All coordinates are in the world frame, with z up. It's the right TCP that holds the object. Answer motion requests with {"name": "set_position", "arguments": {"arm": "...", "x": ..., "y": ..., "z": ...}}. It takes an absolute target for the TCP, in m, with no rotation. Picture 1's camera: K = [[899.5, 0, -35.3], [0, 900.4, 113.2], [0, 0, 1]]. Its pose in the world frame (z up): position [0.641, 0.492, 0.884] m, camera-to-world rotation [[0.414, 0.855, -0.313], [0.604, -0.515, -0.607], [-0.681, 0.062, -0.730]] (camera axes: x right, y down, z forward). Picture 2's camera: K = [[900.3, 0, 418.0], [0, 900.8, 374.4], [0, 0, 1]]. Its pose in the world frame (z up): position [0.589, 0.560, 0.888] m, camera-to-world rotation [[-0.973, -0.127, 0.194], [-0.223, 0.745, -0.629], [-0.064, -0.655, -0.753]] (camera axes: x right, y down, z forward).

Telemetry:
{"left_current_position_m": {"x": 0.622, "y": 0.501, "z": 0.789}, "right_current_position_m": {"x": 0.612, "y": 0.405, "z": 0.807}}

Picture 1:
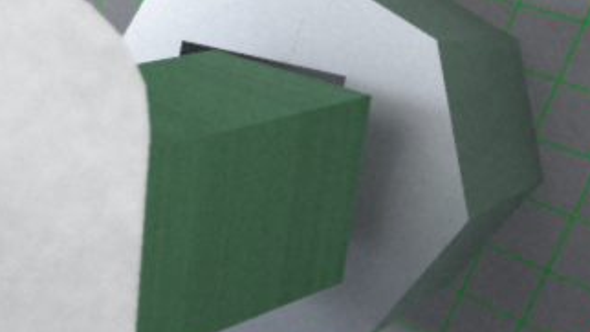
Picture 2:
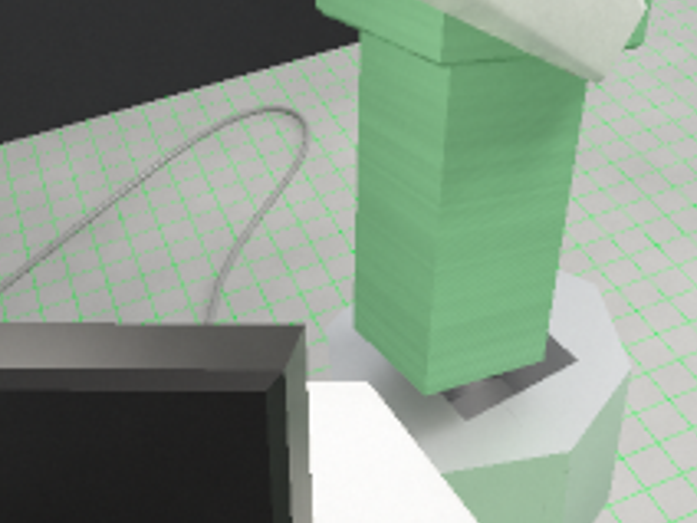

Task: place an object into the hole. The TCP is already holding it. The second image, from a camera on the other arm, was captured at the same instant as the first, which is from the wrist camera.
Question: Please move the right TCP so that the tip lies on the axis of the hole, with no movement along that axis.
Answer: {"name": "set_position", "arguments": {"arm": "right", "x": 0.605, "y": 0.398, "z": 0.807}}
